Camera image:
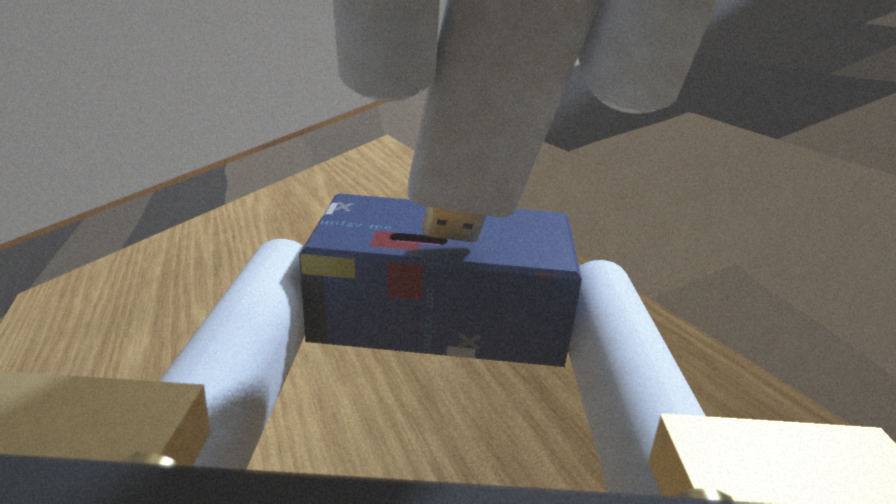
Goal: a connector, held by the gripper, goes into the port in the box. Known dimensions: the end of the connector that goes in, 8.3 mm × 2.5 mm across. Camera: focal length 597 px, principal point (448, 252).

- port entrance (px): (418, 238)
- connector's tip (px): (449, 234)
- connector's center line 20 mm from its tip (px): (485, 118)
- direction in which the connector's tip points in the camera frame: [-0.21, 0.66, 0.72]
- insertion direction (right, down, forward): [-0.06, 0.87, 0.48]
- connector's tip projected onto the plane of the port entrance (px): (448, 245)
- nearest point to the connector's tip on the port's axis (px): (419, 227)
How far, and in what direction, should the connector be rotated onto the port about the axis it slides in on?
7 degrees clockwise
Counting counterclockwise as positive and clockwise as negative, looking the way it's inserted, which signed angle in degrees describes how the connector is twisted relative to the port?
7°
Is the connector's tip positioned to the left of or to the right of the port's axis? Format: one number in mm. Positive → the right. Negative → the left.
4.4
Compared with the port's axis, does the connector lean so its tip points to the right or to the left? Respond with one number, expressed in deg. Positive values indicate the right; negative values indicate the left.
-9
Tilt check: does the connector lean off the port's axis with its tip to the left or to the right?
left
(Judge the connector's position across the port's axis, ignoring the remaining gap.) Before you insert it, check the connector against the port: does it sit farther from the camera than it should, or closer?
Closer
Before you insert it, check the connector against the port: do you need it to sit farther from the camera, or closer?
Farther
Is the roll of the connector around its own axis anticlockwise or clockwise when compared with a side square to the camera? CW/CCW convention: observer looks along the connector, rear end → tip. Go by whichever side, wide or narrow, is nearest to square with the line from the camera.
anticlockwise
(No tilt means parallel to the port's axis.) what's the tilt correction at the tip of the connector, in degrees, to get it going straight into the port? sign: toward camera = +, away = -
+18°
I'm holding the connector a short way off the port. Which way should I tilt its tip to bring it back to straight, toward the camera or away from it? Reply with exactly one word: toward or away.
toward
